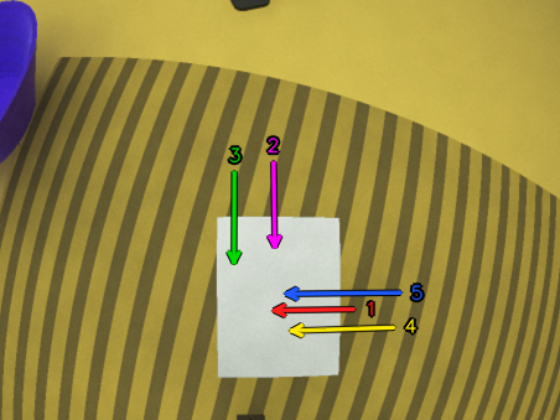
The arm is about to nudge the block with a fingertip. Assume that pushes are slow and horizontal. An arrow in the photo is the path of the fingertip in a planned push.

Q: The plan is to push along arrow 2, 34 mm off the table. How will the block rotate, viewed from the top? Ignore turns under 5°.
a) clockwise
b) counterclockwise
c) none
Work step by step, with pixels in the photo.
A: The push goes from (273, 162) to (274, 246).
In the photo, it goes mostly down.
The center of mass is at (273, 294).
The push's line passes through the center of mass.
Pushing down, through the center of mass, slides it with almost no turn.
Answer: c
